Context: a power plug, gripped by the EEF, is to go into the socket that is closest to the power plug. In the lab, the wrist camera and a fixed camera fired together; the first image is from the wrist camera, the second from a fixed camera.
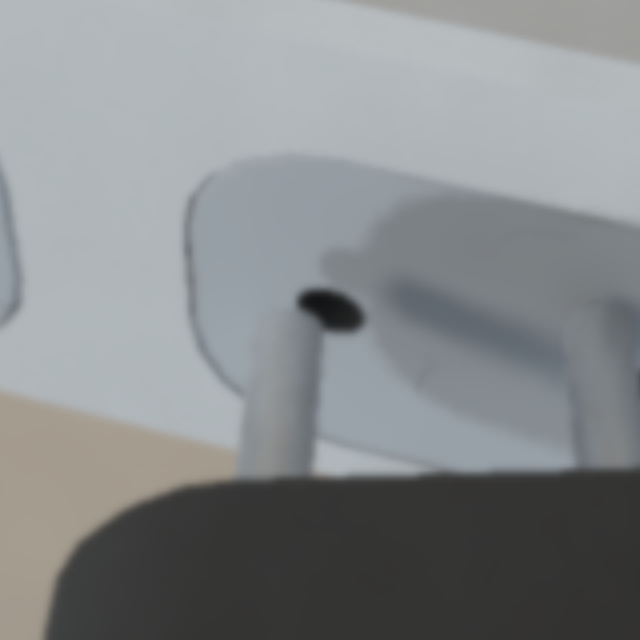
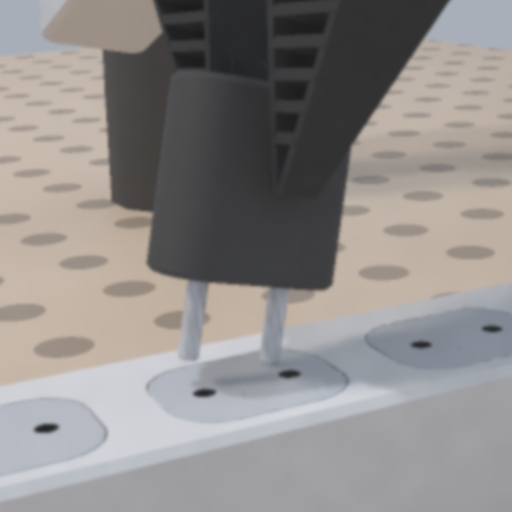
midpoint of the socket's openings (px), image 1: (471, 344)
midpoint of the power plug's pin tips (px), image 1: (444, 324)
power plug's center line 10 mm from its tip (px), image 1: (444, 476)
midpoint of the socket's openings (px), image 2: (247, 383)
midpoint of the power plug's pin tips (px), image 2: (229, 361)
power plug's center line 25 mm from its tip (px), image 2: (245, 242)
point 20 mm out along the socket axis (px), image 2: (243, 290)
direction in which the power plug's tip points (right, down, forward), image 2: [-0.14, 0.99, 0.01]
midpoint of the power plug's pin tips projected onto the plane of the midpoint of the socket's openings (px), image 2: (229, 374)
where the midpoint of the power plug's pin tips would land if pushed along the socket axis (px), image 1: (456, 281)
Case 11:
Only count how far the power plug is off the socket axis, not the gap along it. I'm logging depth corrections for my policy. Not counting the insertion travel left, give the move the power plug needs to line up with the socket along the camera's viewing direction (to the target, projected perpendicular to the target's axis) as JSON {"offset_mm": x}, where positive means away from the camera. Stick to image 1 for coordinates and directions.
{"offset_mm": 6}
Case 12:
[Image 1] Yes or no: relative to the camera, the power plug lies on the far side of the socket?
No
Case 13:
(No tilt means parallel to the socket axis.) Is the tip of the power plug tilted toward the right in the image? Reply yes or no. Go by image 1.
no
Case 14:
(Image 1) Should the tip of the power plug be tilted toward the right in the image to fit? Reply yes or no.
yes
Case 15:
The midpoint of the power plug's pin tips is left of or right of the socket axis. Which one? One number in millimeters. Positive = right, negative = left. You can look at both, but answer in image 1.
-2
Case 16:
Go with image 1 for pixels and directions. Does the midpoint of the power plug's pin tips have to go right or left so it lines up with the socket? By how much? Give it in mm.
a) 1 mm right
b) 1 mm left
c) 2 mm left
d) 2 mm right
d
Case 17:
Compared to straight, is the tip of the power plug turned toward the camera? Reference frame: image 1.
No
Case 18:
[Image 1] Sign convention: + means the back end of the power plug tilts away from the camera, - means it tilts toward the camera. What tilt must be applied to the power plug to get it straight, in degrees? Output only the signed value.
+9
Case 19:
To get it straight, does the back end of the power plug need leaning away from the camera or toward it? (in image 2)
Toward the camera
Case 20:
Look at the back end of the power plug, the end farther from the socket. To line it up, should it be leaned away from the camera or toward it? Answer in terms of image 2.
Toward it
